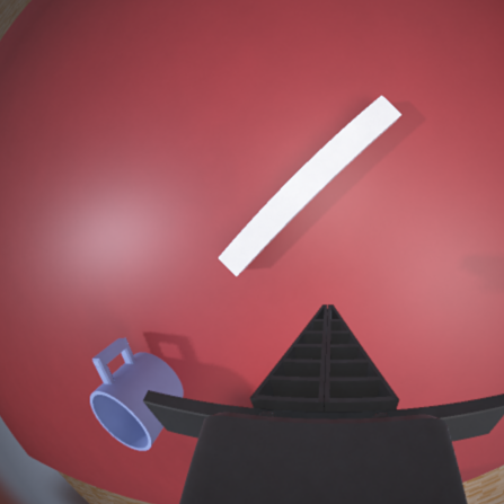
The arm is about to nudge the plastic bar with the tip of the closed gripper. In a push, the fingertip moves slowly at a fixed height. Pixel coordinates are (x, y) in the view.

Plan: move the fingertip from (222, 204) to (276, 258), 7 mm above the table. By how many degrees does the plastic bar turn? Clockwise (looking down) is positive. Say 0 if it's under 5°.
-25
